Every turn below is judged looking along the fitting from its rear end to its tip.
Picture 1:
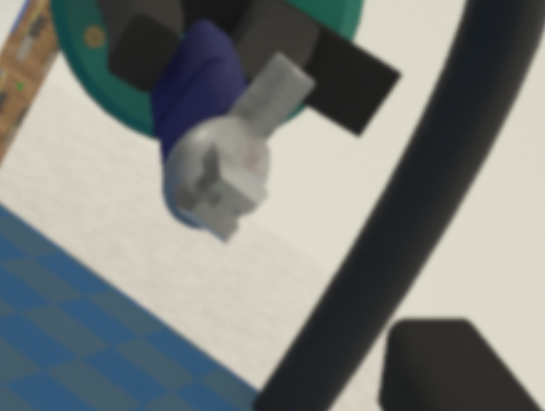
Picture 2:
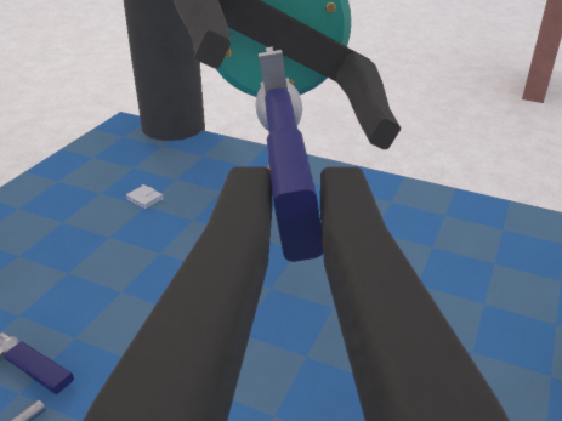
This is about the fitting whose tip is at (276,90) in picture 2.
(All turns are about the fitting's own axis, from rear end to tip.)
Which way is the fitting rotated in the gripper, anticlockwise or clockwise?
anticlockwise
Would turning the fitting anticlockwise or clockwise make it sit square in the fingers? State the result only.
clockwise
